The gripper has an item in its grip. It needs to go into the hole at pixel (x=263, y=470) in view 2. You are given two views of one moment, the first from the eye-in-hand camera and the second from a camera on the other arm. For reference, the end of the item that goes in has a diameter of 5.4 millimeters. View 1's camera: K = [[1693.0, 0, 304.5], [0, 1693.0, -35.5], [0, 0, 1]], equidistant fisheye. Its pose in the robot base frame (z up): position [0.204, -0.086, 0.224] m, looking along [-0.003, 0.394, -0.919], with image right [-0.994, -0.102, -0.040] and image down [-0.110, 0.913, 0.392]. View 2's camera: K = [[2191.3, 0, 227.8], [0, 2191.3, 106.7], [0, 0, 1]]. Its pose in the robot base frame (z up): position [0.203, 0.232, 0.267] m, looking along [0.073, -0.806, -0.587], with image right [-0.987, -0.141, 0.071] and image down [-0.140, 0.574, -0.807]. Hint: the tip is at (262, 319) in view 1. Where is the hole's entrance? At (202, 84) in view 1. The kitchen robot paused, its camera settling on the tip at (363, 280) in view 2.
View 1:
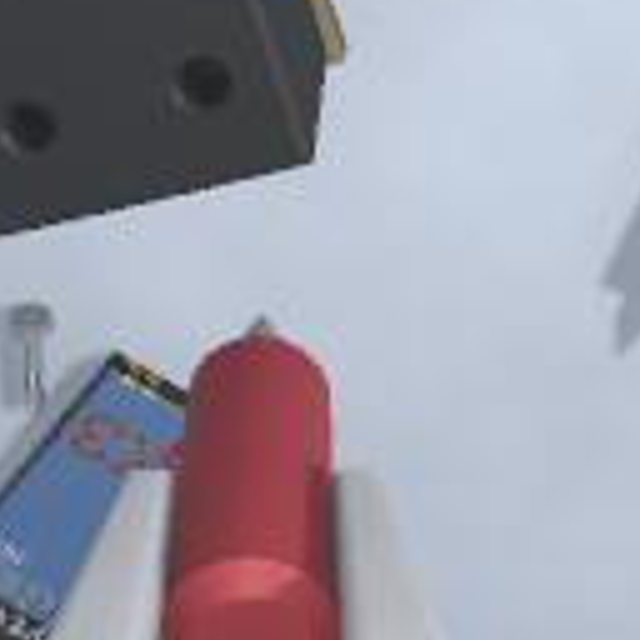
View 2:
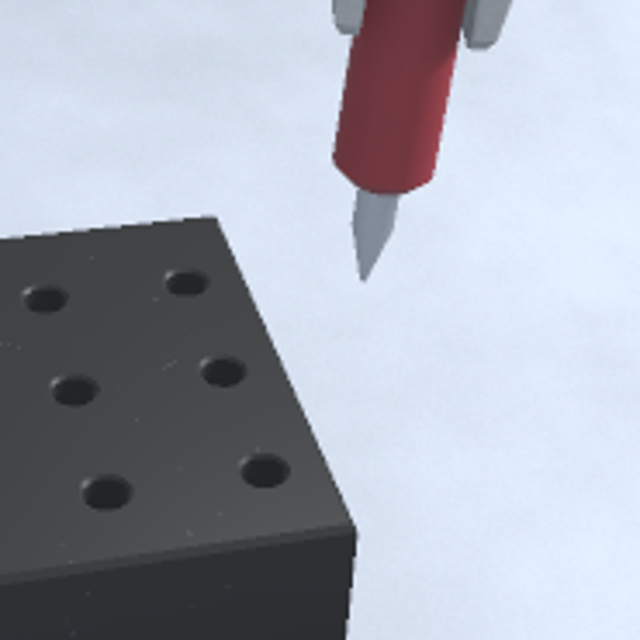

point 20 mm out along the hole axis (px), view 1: (180, 155)
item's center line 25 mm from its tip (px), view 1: (257, 441)
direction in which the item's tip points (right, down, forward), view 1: [-0.01, -0.24, 0.97]
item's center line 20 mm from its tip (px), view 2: (386, 144)
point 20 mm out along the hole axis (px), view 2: (272, 359)
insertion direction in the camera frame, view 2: [-0.05, 0.85, 0.53]
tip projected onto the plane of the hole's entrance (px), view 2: (338, 514)
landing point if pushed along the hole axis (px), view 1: (290, 149)
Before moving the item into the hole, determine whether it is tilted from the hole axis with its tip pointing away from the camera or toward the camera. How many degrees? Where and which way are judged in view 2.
toward, 5°
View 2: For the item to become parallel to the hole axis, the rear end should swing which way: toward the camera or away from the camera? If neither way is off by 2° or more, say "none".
toward
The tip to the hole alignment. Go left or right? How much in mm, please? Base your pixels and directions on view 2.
left, 11.1 mm
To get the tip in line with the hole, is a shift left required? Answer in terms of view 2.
yes
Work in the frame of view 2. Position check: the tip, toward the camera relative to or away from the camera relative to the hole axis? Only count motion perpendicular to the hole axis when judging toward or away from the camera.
toward
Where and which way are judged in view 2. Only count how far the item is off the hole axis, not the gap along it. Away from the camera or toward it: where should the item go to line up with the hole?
Away from it
